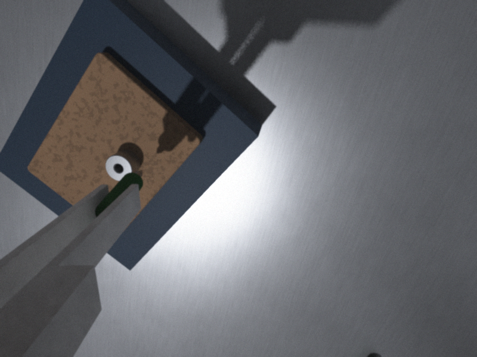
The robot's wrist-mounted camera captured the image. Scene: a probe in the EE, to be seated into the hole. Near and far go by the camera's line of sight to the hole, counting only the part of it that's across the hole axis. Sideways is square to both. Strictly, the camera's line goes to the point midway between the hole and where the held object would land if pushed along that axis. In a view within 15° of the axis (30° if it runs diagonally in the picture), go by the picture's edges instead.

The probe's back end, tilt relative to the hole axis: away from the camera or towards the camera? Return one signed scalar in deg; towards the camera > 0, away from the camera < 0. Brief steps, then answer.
Tip at (141, 170)
20 mm back along its center line: (131, 183)
If it were straight, that would be at (127, 182)
The difference has a component of 3.1 px towards the camera
At about 1.48 px/mm, that's 3.1 / 1.48 = 2.1 mm
Its back end leans asin(2.1 / 20) = 6° that way, so its tip points away from the camera
=> 6

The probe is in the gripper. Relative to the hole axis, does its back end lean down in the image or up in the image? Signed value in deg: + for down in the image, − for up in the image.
5

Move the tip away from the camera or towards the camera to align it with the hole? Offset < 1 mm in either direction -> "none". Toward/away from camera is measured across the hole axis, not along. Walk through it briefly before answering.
Tip at (141, 170), hole at (118, 168)
Gap along the axis ≈ 3.1 mm
Pushed straight in, it lands at (143, 168)
Its miss has a component of 19.2 px towards the camera
Scale that way ≈ 1.34 px/mm
Offset = 19.2 / 1.34 = 14.3 mm
=> Away

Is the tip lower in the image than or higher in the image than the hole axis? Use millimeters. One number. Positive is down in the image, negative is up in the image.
9.8
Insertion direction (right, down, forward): [0.14, -0.37, 0.92]
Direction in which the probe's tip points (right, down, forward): [0.00, -0.39, 0.92]
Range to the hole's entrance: 22.0 cm
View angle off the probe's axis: 27 deg
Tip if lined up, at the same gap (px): (116, 170)
